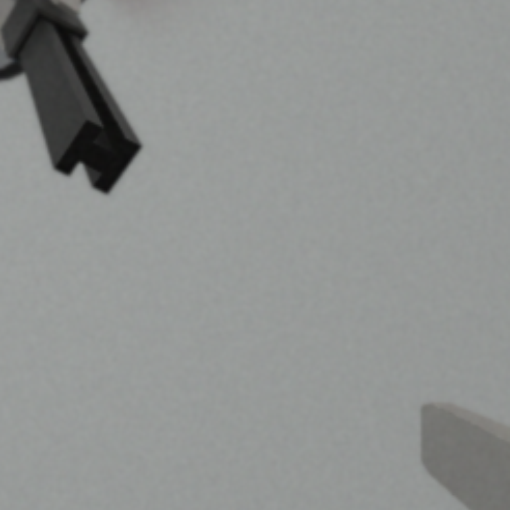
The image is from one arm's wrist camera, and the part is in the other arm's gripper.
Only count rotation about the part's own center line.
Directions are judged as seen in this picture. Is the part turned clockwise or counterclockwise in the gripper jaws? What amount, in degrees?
8° counterclockwise
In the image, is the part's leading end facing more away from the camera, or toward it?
Toward
